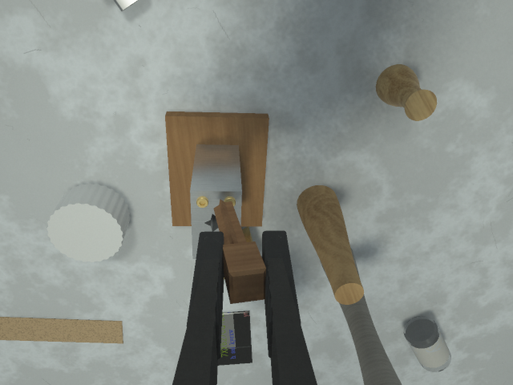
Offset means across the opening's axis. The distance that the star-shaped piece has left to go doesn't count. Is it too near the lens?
Yes
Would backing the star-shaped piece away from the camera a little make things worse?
No
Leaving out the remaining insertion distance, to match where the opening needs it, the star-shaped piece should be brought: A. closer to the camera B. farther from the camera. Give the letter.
B
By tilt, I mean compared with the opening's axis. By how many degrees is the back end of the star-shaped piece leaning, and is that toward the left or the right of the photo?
7°, toward the right.
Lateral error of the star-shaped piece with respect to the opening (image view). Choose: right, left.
Right
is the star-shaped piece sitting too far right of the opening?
yes
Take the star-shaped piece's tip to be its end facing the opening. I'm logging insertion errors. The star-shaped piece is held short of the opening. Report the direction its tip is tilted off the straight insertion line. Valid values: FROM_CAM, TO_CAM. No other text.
FROM_CAM
